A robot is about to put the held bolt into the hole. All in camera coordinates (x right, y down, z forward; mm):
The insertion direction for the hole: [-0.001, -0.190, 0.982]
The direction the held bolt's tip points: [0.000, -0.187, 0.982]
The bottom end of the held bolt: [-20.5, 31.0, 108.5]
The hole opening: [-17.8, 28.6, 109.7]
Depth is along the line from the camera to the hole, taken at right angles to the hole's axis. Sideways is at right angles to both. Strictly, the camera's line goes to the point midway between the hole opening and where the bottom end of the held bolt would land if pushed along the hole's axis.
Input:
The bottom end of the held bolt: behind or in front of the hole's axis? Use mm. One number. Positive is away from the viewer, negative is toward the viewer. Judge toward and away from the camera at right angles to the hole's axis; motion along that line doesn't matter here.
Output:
3
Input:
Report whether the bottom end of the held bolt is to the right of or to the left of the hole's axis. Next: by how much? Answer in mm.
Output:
left, 2 mm
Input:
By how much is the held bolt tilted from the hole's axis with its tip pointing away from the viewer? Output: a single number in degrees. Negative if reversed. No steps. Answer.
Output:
0.1
